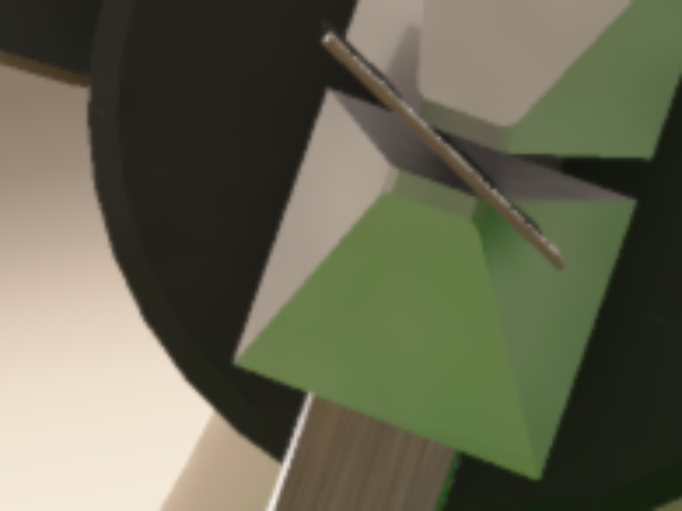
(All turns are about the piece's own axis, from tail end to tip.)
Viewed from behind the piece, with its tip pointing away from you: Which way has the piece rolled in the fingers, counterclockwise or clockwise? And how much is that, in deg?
Counterclockwise, 25°

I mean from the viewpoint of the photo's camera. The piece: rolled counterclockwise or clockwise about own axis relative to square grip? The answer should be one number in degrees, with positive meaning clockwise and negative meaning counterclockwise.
25
